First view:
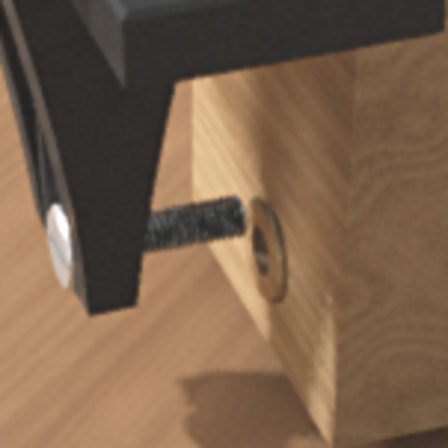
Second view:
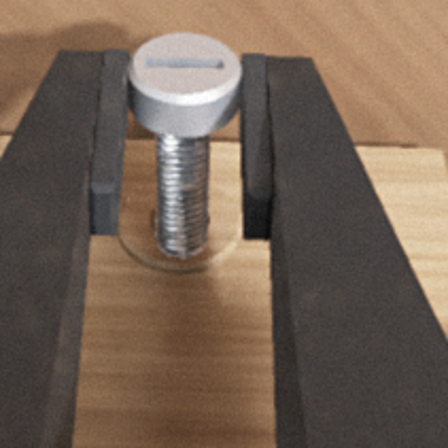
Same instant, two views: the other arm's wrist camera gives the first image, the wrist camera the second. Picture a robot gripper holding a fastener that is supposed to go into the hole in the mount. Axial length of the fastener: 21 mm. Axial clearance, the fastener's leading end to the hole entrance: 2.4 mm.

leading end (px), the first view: (240, 215)
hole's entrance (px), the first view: (260, 250)
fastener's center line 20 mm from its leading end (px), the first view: (66, 248)
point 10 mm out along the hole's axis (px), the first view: (175, 266)
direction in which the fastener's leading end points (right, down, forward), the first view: [0.94, -0.21, 0.26]
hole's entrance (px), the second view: (179, 219)
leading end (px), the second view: (181, 240)
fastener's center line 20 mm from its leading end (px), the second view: (184, 71)
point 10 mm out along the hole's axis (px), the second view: (181, 143)
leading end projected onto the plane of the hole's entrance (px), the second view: (180, 257)
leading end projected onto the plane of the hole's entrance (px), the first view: (260, 211)

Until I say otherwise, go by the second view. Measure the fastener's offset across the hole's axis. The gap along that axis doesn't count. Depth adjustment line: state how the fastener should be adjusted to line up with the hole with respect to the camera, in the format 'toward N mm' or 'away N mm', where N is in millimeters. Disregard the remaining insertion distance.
away 5.1 mm
